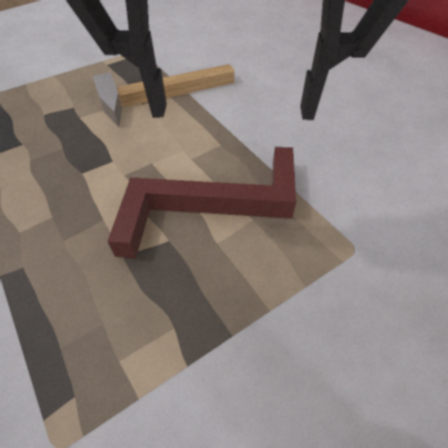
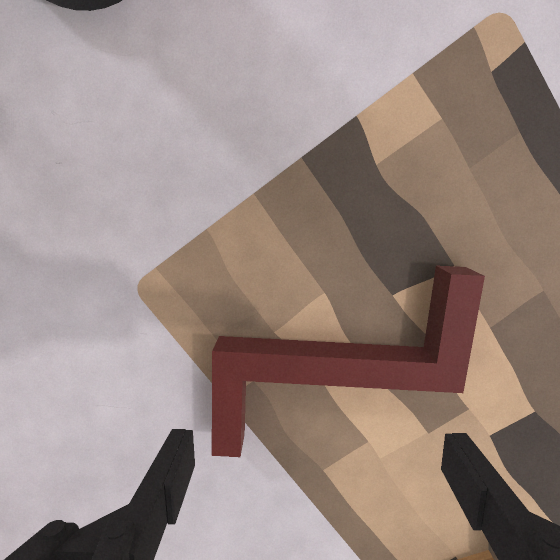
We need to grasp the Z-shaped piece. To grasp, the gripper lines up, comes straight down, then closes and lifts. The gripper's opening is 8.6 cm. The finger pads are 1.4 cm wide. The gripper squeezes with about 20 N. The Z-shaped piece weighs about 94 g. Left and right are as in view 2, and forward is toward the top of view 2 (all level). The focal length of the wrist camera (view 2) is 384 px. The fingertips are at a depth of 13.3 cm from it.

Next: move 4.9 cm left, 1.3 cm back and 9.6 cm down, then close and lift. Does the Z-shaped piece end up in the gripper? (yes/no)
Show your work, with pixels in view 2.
Open fingertips: [152, 358] and [295, 359]
Their height above the table: 1.6 cm
Way in: a finger hits the Z-shaped piece at [295, 375].
Answer: no
